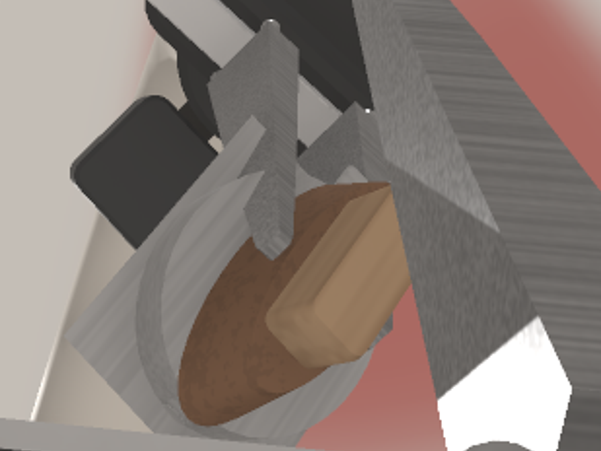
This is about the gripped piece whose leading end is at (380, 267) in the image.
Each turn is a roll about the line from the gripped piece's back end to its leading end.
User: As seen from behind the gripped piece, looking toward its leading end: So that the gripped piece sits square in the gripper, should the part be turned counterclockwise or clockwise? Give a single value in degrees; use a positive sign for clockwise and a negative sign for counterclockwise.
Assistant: 5

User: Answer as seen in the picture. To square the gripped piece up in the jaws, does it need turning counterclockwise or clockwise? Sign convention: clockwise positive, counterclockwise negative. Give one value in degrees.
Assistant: -5

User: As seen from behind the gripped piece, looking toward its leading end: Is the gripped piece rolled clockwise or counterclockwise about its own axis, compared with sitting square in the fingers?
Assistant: counterclockwise

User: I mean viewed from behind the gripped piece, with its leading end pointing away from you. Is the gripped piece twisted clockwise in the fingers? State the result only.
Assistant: no
